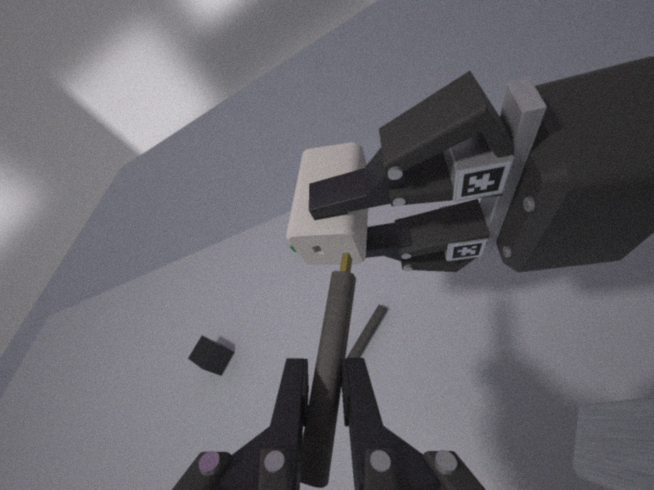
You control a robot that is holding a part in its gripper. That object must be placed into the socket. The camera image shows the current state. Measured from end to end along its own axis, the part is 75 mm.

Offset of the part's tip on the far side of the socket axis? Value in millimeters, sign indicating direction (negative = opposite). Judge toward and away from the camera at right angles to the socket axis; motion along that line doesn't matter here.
-12
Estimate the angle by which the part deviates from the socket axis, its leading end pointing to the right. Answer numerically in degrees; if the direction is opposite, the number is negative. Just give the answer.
+3
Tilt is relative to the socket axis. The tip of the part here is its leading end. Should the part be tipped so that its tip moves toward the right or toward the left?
Its tip should move toward the left.
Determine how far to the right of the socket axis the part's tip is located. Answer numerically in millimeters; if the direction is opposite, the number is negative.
+13
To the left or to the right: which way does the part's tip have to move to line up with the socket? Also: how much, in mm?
Left, 13 mm
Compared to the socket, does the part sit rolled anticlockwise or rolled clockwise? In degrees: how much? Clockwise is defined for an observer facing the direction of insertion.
Can't tell exactly from this view: probably between 23° clockwise and 6° anticlockwise. I'd look again from closer, or from another side.
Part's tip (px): (347, 255)
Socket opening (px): (317, 250)
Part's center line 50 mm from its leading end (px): (326, 390)
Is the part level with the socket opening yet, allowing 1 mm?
No
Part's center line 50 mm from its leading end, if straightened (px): (335, 391)
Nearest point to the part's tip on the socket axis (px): (315, 264)
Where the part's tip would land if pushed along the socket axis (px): (348, 240)
